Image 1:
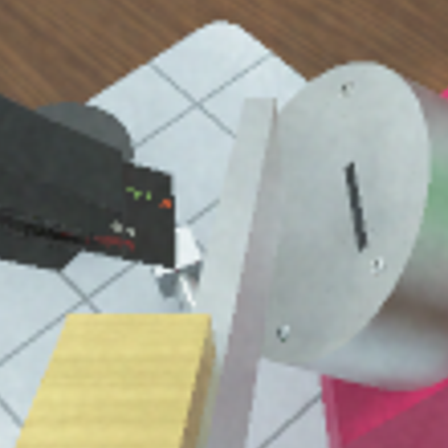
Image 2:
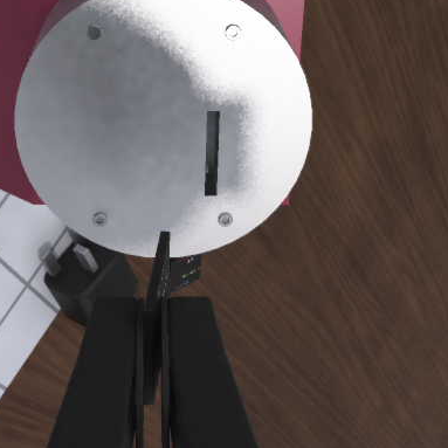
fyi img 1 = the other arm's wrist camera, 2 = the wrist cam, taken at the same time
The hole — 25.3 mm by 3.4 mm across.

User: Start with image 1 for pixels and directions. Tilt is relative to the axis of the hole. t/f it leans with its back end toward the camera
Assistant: false
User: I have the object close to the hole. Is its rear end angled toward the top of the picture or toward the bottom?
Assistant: Bottom
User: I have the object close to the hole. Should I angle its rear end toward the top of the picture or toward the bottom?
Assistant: Top
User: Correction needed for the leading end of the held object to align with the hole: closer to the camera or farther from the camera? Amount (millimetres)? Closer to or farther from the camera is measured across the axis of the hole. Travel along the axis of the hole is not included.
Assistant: closer, 2.2 mm
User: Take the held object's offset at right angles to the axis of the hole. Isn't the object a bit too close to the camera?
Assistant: No
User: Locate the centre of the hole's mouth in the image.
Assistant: (355, 205)
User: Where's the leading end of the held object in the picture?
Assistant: (173, 220)
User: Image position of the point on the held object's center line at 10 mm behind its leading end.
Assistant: (130, 210)
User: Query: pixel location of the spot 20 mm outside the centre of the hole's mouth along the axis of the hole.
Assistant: (292, 180)
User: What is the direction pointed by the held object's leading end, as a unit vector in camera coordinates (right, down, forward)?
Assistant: [0.78, 0.24, 0.57]
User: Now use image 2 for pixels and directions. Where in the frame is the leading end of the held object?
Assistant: (165, 275)
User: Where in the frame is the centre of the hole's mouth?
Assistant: (212, 154)
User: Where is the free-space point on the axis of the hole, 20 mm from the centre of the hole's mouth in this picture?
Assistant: (216, 186)
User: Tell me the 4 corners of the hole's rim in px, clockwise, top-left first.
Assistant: (207, 110), (219, 110), (216, 195), (204, 195)
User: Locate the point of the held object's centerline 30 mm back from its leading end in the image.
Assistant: (149, 353)
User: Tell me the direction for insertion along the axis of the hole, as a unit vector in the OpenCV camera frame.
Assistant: [0.00, -0.44, 0.90]
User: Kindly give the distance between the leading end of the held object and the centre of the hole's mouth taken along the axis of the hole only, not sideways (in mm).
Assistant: 44.3 mm
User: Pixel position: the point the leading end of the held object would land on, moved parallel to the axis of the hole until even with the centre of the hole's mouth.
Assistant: (163, 191)
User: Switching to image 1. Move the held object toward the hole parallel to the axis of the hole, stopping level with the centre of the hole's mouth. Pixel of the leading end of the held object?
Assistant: (326, 270)
